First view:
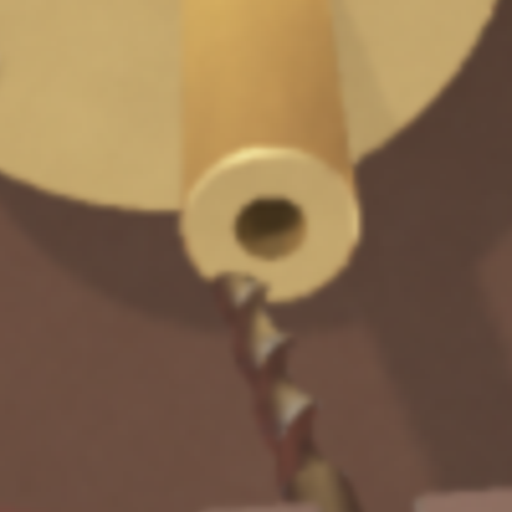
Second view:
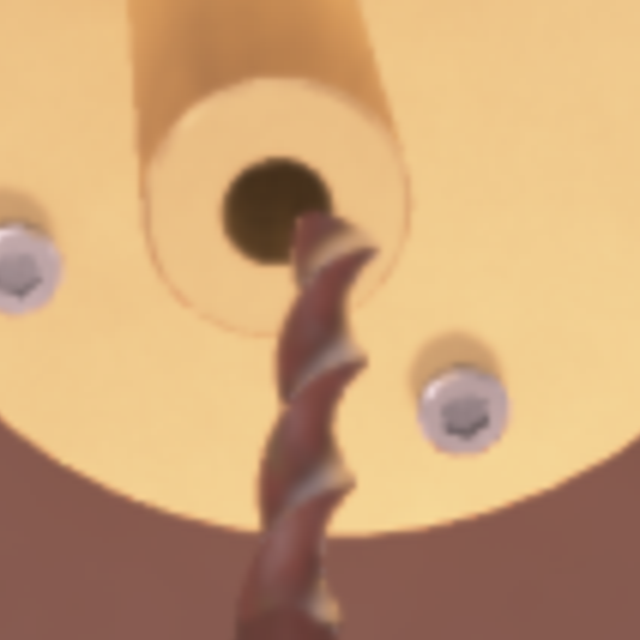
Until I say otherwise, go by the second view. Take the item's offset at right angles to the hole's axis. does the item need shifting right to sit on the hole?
no
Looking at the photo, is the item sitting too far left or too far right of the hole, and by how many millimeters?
Too far right, 2.6 mm
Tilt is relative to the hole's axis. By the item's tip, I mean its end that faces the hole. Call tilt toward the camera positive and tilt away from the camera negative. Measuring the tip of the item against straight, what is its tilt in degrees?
+7°
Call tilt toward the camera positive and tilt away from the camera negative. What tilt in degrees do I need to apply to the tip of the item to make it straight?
-7°
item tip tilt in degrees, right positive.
9
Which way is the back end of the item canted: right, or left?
It's canted left.
